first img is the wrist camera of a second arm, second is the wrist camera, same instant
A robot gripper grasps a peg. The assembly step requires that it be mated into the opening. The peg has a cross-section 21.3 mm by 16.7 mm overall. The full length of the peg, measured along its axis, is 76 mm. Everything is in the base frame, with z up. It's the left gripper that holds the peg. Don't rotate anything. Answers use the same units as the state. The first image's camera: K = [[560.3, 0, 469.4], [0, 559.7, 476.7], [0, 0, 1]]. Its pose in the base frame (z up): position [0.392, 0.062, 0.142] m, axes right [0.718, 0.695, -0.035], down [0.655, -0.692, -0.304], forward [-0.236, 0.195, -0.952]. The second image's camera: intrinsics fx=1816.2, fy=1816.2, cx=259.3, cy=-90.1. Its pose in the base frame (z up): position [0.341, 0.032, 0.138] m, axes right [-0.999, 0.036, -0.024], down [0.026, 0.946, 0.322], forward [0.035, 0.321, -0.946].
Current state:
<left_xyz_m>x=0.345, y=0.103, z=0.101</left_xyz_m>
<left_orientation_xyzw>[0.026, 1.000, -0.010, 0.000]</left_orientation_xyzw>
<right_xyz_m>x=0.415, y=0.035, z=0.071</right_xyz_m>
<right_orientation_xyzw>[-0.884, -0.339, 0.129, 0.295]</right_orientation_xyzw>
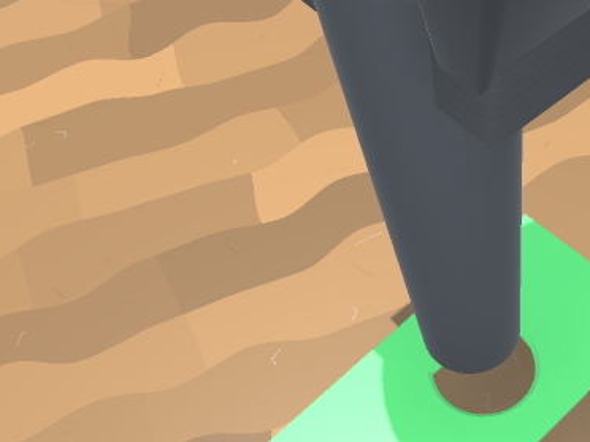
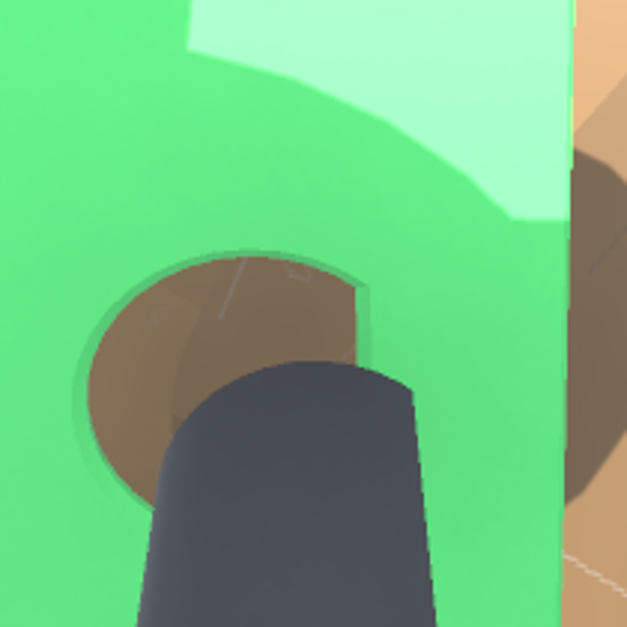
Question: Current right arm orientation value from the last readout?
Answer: [-0.884, -0.339, 0.129, 0.295]

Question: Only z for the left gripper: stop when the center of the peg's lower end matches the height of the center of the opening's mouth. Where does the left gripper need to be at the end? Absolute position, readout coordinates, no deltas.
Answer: x=0.345, y=0.103, z=0.092

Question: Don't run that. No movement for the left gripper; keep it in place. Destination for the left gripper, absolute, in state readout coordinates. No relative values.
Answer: x=0.345, y=0.103, z=0.101
